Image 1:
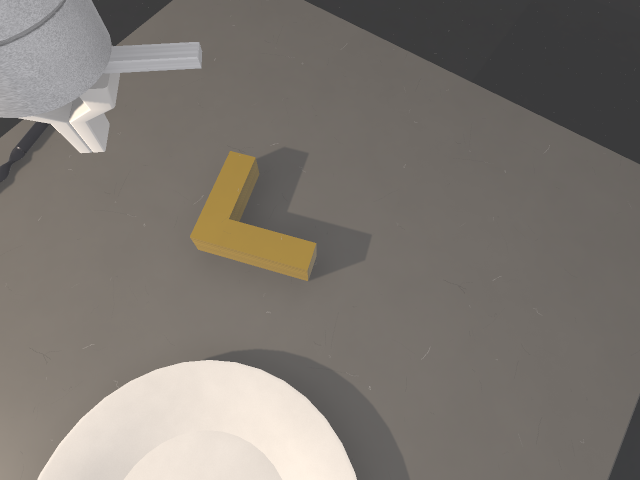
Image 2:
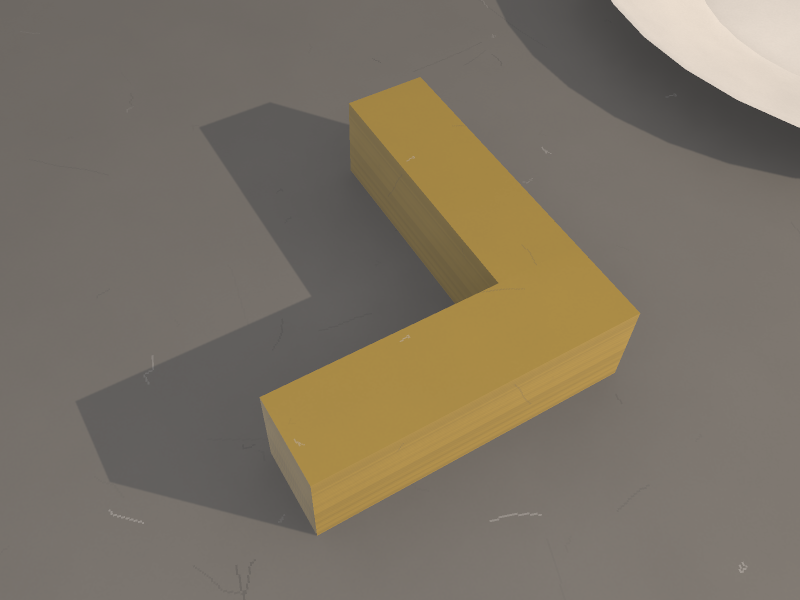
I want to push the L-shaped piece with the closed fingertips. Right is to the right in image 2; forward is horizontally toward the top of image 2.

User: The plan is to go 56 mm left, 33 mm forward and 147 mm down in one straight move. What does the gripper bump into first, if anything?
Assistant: Nothing
